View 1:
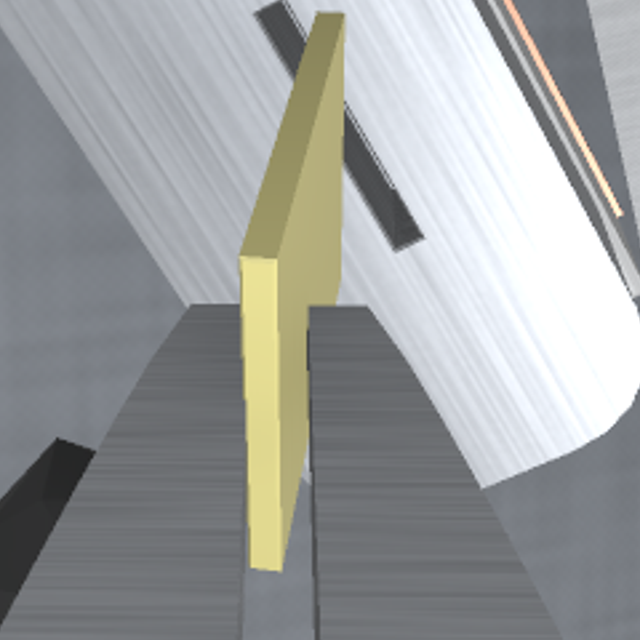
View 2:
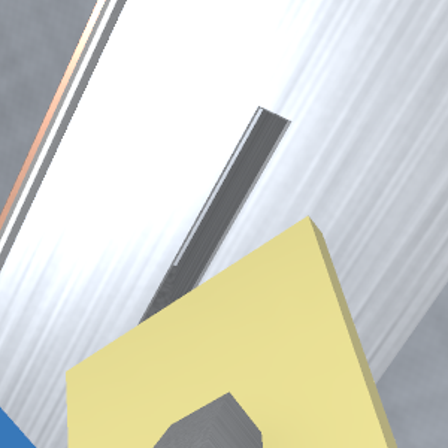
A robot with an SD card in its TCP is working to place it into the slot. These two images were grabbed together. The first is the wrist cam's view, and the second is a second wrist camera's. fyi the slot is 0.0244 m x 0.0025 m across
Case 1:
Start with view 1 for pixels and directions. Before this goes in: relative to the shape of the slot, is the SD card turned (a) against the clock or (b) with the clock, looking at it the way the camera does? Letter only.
b
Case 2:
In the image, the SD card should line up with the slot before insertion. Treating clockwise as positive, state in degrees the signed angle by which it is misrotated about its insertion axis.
+30°
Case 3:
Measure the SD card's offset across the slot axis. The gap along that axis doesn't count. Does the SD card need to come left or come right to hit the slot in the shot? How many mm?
Right, 0.9 mm
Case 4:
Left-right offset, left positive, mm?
0.9 mm
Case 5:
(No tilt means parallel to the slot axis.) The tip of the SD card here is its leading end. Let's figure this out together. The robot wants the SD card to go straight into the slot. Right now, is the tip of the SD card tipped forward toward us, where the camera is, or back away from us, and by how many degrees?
Forward toward us, 8 degrees.
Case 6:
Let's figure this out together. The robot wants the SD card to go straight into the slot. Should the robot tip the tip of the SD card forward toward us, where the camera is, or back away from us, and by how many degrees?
Back away from us, 8 degrees.
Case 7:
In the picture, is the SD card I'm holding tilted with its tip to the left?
No
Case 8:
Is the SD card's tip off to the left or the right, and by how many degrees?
The right, 6°
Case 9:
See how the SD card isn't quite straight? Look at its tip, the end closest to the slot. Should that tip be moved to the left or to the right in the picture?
Left
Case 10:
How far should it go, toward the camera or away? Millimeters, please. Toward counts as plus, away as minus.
-1.6 mm
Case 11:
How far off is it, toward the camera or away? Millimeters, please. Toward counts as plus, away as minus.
+1.6 mm
